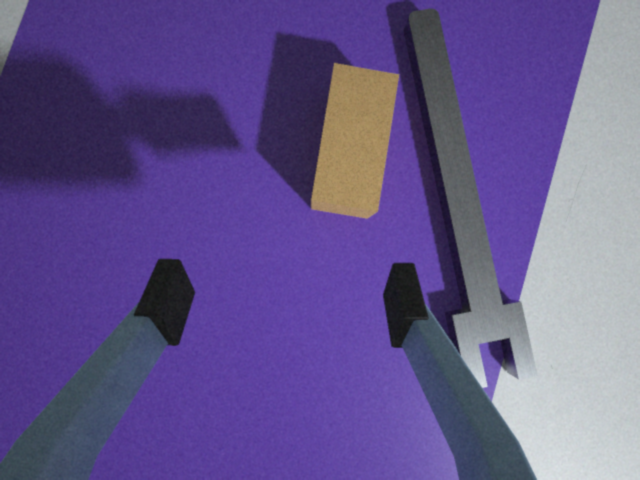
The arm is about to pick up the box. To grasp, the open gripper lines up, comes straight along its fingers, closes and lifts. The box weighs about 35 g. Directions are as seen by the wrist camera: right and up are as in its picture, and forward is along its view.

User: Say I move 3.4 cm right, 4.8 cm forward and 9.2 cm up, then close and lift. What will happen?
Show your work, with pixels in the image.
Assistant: Open fingertips: (280, 109) and (426, 113)
Their height above the table: 5.0 cm
Way in: clear.
Between the pads: nothing. They close 0.5 cm to the side of it.
Answer: The fingers miss it, and close on air.

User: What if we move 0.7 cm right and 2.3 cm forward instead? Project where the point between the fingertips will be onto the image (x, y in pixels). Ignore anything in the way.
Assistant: (307, 272)

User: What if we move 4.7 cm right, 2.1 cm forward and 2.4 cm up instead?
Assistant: (385, 225)

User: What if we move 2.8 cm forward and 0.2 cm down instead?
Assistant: (294, 276)

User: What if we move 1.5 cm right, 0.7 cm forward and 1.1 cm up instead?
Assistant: (323, 251)
